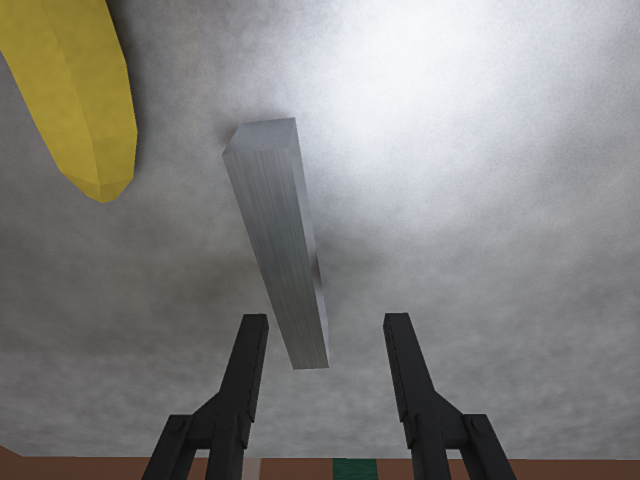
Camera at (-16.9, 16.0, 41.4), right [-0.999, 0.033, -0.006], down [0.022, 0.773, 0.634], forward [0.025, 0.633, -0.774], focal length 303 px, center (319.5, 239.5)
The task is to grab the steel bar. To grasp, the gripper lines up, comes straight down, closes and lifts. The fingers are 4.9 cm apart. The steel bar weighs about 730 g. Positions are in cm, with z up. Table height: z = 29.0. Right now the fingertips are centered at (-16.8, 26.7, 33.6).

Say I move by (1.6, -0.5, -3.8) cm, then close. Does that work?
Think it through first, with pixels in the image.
Open fingertips: (246, 252) and (342, 251)
Their height above the table: 0.8 cm
Way in: clear.
The fingers overlap it by 2.2 cm from their tips.
Width at the pads: 2.2 cm
Once gripped, the pads press on it about 5° from head-on.
Weight: about 730 g
Center of mass: (294, 270), 0.7 cm horizontally from the middle of where it's gripped
The pads can hold that.
Answer: Yes.

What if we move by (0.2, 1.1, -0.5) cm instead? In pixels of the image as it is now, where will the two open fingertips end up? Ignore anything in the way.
(268, 325) and (375, 325)

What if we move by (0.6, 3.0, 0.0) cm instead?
(264, 357) and (365, 357)

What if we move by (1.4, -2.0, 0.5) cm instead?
(221, 298) and (353, 297)

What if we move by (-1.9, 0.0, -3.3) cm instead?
(314, 265) and (411, 264)
